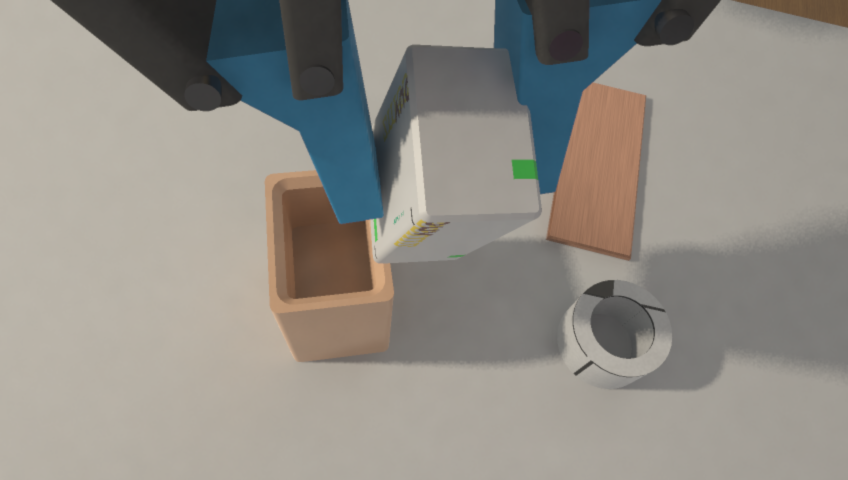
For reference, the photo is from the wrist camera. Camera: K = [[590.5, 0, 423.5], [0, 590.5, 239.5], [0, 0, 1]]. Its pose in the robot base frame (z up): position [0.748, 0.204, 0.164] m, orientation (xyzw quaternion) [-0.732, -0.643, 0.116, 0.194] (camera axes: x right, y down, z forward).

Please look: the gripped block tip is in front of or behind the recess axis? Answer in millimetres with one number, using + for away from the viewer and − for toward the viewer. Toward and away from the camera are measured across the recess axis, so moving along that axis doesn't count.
2
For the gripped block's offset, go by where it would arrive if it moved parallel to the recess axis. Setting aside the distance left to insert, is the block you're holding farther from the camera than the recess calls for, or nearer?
Farther
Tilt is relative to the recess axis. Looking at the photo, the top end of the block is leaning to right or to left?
right
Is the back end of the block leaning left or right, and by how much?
Right, 9°
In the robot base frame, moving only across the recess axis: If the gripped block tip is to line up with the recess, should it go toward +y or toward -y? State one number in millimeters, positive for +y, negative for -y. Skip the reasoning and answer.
-19
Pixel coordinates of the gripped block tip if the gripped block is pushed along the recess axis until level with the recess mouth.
(408, 224)
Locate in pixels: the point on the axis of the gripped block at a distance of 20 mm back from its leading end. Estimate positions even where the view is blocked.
(436, 172)
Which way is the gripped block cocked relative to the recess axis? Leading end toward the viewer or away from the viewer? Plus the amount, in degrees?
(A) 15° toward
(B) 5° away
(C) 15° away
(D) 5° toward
C
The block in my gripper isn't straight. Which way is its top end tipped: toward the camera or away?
Toward the camera.
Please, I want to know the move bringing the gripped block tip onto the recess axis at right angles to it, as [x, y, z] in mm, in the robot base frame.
[0.4, -18.9, 0.0]
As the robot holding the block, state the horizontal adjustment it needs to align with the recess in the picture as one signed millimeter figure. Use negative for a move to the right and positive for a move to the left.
+19 mm
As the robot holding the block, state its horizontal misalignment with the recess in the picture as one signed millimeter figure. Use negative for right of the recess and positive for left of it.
-19 mm
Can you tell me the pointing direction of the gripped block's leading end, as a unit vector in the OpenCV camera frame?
[-0.25, 0.18, 0.95]
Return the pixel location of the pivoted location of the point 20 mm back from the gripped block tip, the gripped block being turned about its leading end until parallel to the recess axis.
(418, 145)
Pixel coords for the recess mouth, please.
(327, 234)
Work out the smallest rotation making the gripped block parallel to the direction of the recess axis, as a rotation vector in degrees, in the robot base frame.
[8, -16, 0]
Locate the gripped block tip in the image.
(412, 199)
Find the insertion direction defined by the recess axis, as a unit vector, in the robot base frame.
[0.00, 0.00, -1.00]
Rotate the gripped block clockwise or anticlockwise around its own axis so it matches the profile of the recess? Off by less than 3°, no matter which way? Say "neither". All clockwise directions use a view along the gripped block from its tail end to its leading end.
neither
